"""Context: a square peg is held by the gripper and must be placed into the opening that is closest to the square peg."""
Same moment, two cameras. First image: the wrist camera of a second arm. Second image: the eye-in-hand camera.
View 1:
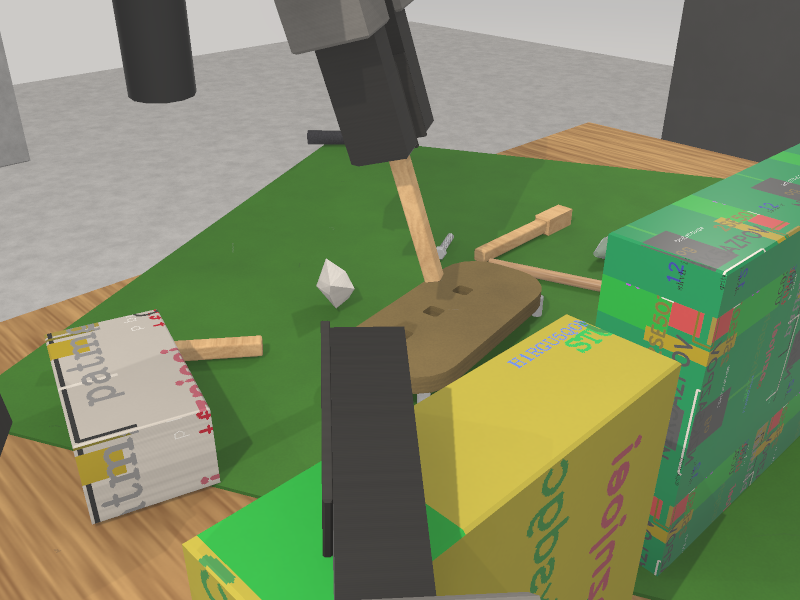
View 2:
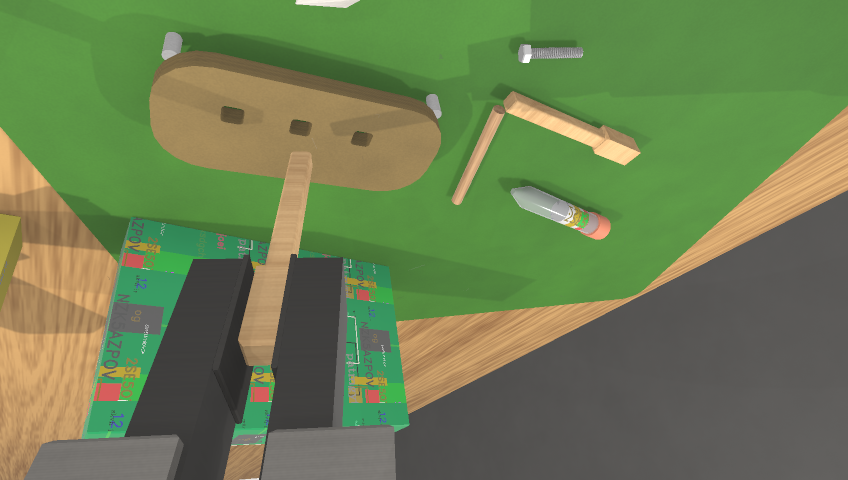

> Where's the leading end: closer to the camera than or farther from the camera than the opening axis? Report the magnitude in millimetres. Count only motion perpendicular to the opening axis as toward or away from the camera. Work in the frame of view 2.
0 mm

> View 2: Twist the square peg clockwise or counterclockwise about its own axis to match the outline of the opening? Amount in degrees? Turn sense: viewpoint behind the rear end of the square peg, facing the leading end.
18° clockwise

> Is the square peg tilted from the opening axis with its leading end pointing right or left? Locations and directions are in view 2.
right

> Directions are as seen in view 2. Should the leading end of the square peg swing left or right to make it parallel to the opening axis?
left

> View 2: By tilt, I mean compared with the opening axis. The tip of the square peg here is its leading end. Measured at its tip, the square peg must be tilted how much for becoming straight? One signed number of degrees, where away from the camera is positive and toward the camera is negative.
-14°

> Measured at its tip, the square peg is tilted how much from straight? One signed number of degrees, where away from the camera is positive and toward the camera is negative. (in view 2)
+14°
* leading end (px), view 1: (434, 278)
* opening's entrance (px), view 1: (433, 311)
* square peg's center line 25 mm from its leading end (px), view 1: (419, 225)
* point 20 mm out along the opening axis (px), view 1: (434, 269)
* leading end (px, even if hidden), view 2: (301, 159)
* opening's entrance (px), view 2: (300, 128)
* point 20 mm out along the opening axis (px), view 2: (301, 169)
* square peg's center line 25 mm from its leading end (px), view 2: (293, 203)
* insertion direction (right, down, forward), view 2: [-0.15, -0.84, 0.52]
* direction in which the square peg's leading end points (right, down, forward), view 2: [-0.08, -0.68, 0.73]
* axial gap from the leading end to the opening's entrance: 16 mm
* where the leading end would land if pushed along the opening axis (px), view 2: (301, 127)
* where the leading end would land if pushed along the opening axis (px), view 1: (433, 310)
